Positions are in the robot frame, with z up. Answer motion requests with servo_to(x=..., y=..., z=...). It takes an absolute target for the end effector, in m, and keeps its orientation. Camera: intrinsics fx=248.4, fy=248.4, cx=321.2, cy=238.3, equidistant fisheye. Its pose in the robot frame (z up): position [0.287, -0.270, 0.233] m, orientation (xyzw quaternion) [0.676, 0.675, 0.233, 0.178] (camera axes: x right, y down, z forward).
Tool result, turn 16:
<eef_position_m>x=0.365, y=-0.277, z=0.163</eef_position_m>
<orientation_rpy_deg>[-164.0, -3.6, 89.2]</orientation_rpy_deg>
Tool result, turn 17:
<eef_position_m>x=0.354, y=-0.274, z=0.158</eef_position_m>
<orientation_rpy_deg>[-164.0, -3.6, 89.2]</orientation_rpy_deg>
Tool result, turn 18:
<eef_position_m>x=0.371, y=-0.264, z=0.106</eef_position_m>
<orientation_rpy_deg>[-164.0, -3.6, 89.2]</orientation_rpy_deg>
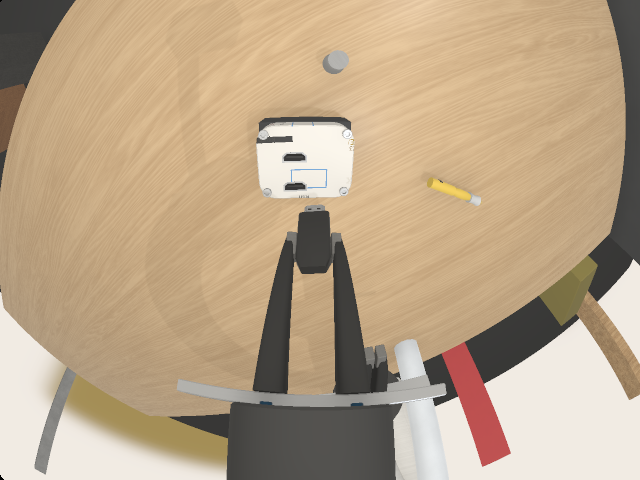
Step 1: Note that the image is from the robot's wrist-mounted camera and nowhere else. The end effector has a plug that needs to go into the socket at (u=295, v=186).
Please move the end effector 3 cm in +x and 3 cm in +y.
servo_to(x=0.401, y=-0.234, z=0.106)
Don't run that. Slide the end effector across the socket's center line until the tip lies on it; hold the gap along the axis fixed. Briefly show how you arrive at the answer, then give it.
Now at x=0.371, y=-0.264, z=0.106
Move by x=-0.011, y=-0.013, z=0.000
x: 0.371 - 0.011 = 0.360
y: -0.264 - 0.013 = -0.277
z: 0.106 + 0.000 = 0.106
Answer: servo_to(x=0.360, y=-0.277, z=0.106)
